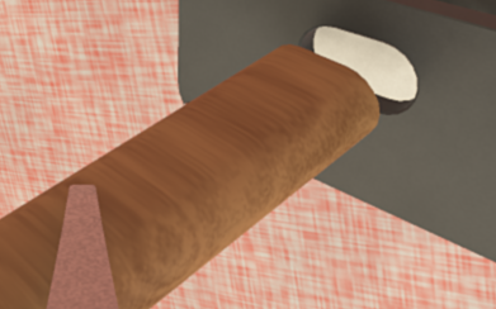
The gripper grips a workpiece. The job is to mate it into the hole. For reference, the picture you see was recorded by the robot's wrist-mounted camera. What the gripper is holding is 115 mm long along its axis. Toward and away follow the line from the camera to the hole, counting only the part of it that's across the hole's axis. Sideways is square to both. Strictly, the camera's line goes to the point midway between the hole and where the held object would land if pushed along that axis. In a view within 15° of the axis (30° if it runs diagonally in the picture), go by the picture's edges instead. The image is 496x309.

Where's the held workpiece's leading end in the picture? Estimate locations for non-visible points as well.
(324, 86)
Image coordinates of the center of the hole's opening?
(354, 69)
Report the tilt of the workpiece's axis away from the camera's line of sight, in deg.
46
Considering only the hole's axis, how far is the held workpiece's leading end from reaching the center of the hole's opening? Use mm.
13 mm
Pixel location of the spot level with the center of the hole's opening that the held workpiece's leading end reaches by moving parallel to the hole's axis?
(348, 67)
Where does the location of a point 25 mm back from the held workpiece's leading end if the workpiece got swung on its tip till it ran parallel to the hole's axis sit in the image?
(270, 128)
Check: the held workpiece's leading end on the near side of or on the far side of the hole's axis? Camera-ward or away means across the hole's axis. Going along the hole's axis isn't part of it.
far side
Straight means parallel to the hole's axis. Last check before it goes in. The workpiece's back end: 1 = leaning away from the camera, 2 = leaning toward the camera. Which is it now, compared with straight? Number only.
1
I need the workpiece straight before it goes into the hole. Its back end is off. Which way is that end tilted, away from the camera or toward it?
Away from the camera.
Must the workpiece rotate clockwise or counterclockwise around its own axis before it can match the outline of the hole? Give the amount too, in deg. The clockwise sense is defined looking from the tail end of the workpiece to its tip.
0°
